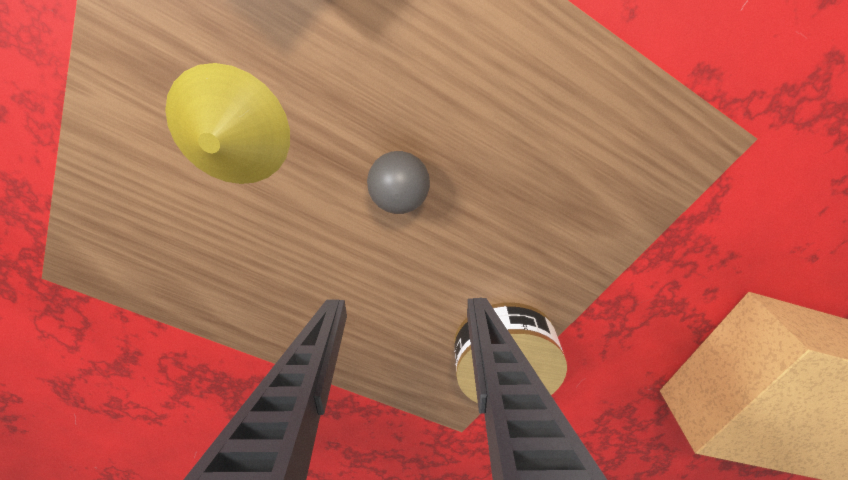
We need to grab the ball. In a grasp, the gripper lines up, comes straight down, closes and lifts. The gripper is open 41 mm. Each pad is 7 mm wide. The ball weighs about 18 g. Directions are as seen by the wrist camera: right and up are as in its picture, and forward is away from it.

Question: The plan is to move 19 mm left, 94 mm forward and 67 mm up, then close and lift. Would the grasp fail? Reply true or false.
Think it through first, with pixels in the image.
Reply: Open fingertips: [343, 161] and [416, 159]
Their height above the table: 37 mm
Way in: clear.
Between the pads: nothing. They close 10 mm to the side of it.
Answer: true
